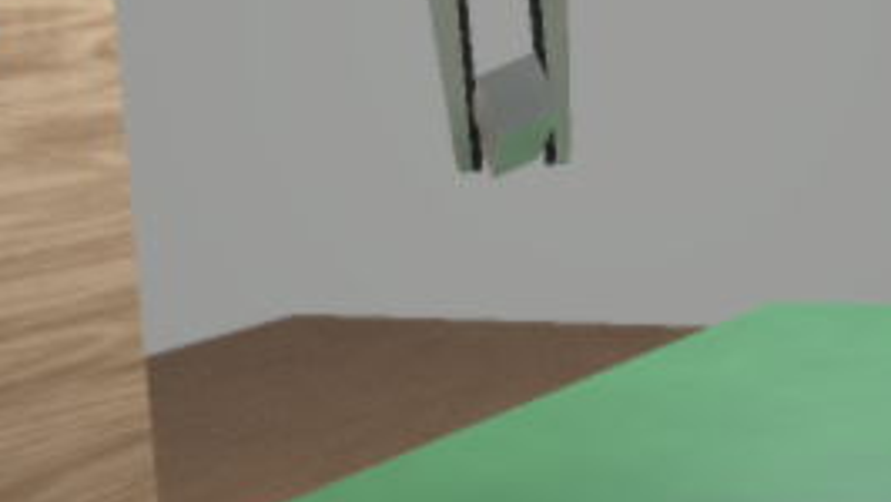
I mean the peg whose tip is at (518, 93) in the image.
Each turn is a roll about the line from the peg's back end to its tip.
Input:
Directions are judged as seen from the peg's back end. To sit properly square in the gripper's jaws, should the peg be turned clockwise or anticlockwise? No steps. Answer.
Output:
anticlockwise
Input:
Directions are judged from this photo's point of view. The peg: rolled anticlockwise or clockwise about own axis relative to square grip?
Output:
anticlockwise
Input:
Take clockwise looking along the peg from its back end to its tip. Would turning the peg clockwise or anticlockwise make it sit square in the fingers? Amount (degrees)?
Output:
anticlockwise, 18 degrees
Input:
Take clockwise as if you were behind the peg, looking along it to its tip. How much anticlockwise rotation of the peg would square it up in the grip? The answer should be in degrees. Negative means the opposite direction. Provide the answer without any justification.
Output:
18
